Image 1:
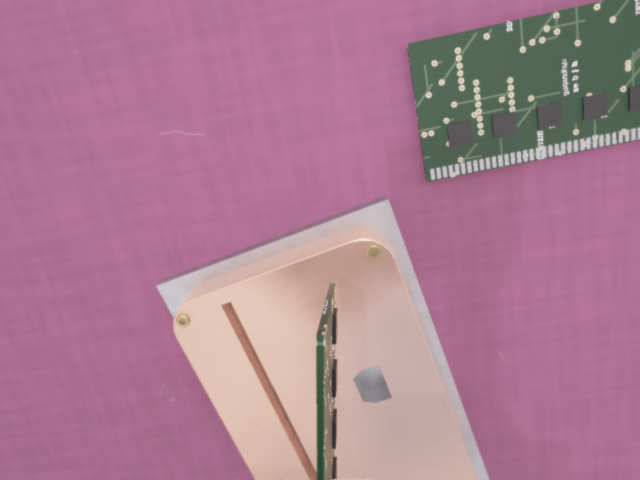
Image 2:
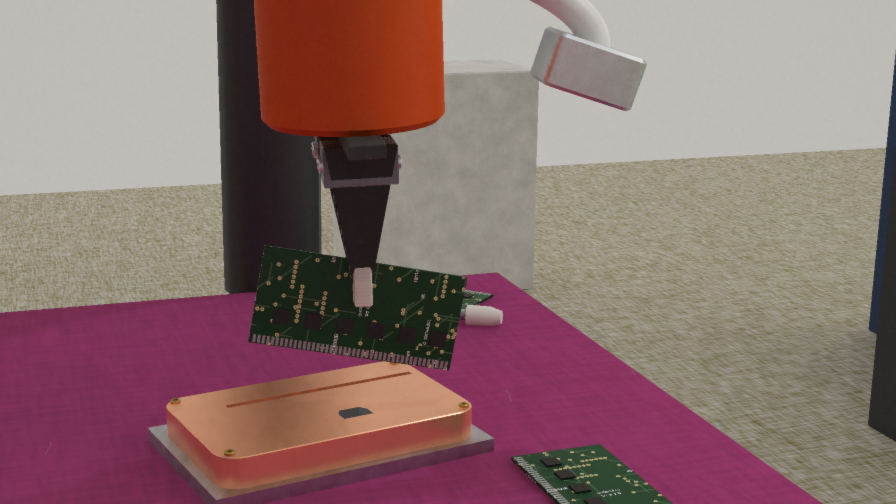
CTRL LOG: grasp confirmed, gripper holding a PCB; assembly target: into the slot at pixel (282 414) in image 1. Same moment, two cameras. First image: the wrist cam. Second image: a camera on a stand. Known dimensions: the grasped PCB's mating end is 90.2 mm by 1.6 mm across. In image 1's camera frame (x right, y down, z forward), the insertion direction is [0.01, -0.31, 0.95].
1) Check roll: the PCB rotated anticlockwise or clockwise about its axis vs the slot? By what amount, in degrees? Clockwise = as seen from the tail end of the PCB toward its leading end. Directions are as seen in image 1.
clockwise, 21 degrees
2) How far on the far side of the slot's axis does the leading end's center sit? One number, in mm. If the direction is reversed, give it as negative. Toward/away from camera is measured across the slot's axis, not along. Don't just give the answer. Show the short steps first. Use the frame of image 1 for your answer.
Image 1: leading end at [332, 431], slot at [282, 414]
Image 2: leading end at [350, 356], slot at [321, 389]
Let g be the gap along the axis, d the offset away from image 1's camera, and s the offset to the right in image 1
s ≈ 16.4 mm
In image 1 it looks 3.0 mm out along the axis: 0.64 g + 0.76 d - 0.06 s = 3.0
In image 2 it looks 14.1 mm out along the axis: 0.94 g - 0.35 s = 14.1
Solving: g = 21.1 mm, d = -12.5 mm
So: -12.5
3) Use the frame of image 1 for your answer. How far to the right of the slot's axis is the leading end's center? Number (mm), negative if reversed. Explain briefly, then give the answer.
Leading end at [332, 431], slot at [282, 414]
Gap along the axis ≈ 21.2 mm
Pushed straight in, it lands at [331, 386]
Its miss has a component of 47.7 px to the right
Scale that way ≈ 2.91 px/mm
Offset = 47.7 / 2.91 = 16.4 mm
So: 16.4
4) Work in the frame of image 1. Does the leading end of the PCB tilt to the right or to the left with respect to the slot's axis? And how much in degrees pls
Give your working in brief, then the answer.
Leading end at [332, 431]
10 mm back along its center line: [330, 452]
If it were straight, that would be at [333, 458]
The difference has a component of 3.0 px to the left
At about 3.64 px/mm, that's 3.0 / 3.64 = 0.8 mm
Its tail end leans asin(0.8 / 10) = 5° that way, so its leading end points to the right
So: right, 5 degrees
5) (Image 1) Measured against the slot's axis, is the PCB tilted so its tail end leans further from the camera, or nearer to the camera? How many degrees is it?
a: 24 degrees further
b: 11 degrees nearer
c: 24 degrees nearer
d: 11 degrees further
b
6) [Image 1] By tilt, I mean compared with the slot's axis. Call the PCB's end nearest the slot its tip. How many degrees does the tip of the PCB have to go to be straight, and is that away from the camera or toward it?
11°, toward the camera
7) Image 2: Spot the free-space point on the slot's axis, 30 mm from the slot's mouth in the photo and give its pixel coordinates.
[321, 326]
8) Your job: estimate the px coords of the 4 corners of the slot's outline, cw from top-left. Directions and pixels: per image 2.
[226, 405], [407, 371], [411, 373], [229, 407]
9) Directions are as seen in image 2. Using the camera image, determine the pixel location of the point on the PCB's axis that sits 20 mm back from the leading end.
[358, 312]
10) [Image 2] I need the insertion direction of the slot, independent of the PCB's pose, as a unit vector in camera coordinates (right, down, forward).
[-0.01, 0.97, 0.25]
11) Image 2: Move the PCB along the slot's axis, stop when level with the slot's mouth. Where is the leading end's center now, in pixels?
[350, 401]
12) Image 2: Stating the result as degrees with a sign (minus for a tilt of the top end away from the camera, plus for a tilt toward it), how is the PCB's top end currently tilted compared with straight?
-5°
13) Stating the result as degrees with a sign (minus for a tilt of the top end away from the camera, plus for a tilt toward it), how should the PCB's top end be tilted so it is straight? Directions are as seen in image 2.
+5°
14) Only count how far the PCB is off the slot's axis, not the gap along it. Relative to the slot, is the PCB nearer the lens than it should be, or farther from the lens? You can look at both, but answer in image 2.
Nearer
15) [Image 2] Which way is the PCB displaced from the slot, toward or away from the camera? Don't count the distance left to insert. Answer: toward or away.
toward
